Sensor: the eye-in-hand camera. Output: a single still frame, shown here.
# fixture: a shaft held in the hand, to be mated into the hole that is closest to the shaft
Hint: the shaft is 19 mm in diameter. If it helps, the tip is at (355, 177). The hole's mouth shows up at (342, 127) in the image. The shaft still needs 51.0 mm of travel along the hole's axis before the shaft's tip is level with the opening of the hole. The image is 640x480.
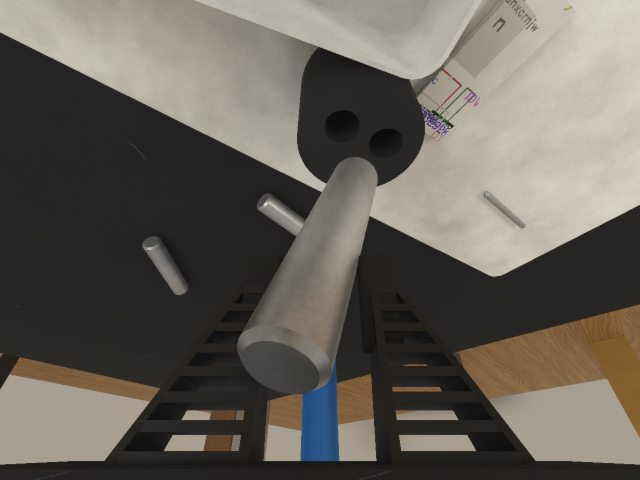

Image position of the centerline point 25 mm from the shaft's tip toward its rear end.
(345, 202)
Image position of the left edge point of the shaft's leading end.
(338, 178)
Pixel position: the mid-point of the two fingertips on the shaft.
(319, 259)
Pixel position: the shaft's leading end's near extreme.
(355, 160)
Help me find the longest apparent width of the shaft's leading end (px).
35
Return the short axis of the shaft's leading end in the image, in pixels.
33
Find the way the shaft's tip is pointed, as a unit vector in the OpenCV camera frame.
[0.24, -0.53, 0.81]
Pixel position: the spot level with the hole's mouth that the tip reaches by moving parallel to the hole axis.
(348, 116)
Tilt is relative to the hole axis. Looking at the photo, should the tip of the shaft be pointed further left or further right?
It should be pointed further left.
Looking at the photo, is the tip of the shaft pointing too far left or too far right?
It's pointing too far right.
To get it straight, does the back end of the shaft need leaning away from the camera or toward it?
Away from the camera
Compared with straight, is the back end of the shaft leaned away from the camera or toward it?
Toward the camera
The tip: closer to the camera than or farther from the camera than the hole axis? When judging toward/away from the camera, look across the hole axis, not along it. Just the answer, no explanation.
closer
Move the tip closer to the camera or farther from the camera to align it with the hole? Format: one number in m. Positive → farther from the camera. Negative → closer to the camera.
0.0059
